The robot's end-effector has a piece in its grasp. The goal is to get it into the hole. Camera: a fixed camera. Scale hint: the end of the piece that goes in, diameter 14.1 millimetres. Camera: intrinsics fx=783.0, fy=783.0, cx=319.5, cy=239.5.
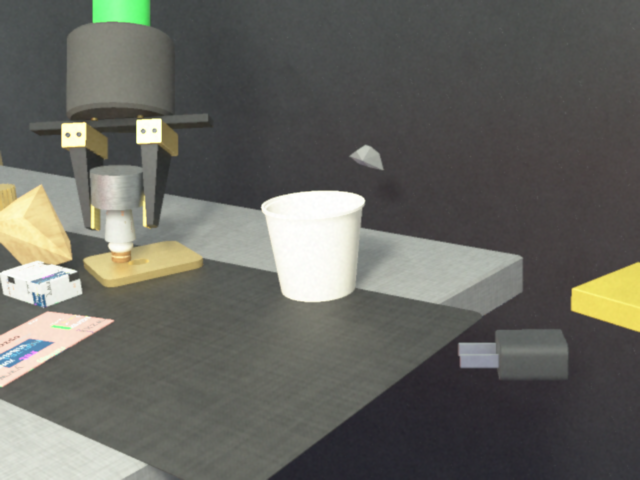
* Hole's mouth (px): (138, 261)
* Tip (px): (121, 260)
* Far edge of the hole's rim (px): (138, 259)
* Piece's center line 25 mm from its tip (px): (119, 227)
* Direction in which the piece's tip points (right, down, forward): [-0.03, 0.96, 0.28]
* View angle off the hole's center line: 73°
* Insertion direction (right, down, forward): [0.06, 0.96, 0.28]
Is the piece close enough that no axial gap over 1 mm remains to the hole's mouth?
Yes
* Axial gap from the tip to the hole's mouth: 0.7 mm
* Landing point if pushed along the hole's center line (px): (121, 261)
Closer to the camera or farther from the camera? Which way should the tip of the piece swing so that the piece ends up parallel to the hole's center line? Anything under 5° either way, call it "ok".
ok
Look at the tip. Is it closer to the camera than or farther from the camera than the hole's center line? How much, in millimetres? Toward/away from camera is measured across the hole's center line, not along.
Can't tell exactly from this view: somewhere between 2.0 mm farther and 13.0 mm farther. A closer look or another angle would help.
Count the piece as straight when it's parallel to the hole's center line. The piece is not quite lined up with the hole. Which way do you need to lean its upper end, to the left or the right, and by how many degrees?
To the left, 5°
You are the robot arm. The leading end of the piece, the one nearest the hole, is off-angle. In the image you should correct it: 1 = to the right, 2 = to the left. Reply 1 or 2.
1
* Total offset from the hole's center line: 14.1 mm
